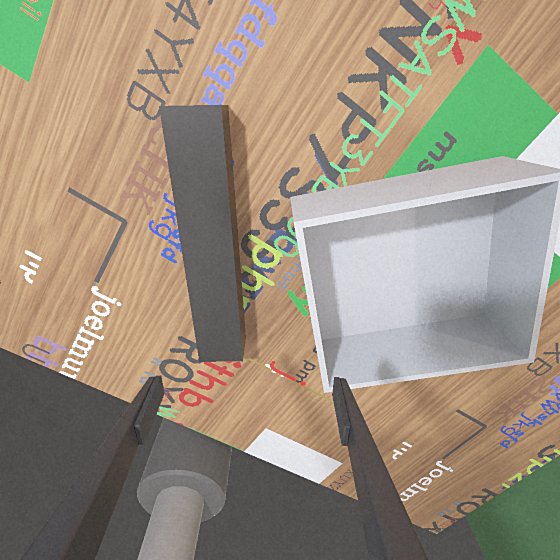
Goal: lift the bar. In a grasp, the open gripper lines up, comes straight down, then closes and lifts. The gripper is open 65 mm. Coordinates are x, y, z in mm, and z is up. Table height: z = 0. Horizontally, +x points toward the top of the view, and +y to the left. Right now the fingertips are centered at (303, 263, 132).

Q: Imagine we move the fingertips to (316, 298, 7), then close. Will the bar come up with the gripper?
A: Yes.

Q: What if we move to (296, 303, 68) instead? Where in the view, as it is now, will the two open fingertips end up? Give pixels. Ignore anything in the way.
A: (128, 312) and (245, 313)

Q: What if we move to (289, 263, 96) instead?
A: (189, 353) and (320, 354)
